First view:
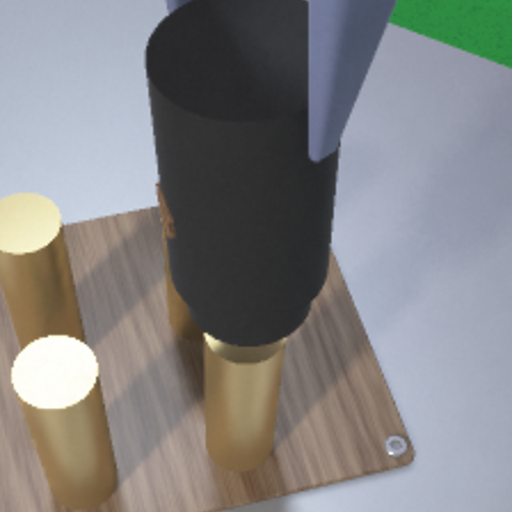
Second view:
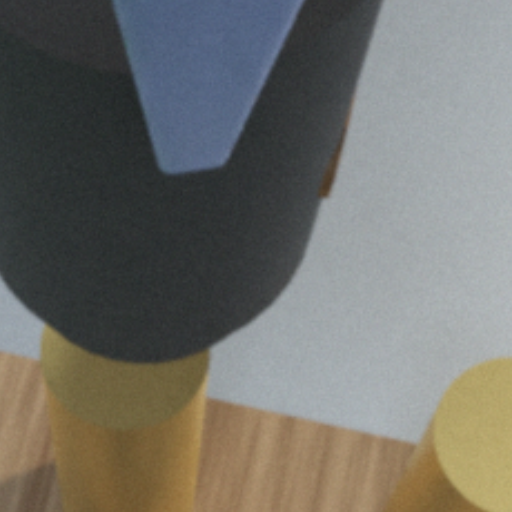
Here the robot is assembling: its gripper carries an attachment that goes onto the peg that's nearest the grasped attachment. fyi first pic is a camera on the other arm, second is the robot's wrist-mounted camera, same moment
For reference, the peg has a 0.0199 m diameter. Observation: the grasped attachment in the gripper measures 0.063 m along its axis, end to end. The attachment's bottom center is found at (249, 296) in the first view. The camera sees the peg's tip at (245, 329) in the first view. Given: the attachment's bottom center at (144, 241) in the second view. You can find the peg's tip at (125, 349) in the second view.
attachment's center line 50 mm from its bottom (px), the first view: (247, 115)
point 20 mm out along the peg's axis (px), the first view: (248, 278)
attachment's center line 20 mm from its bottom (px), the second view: (148, 154)
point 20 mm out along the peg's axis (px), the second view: (123, 274)
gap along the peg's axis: 20 mm
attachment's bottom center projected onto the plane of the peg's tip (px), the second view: (143, 317)
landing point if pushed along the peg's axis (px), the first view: (246, 345)
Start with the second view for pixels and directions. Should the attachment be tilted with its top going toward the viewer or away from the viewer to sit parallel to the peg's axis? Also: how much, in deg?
away, 4 degrees
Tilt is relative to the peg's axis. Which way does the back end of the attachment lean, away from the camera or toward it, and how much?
Toward the camera, 4 degrees.
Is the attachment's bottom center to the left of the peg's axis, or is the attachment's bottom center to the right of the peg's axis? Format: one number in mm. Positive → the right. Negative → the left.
+2
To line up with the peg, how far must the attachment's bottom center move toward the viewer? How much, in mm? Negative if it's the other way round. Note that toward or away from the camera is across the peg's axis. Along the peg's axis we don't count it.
+4
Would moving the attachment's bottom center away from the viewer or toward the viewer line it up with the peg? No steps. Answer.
toward
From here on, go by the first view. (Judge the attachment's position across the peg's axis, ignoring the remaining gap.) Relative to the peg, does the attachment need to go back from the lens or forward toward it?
Back from the lens, 5 mm.
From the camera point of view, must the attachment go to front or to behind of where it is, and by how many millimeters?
To behind, 5 mm
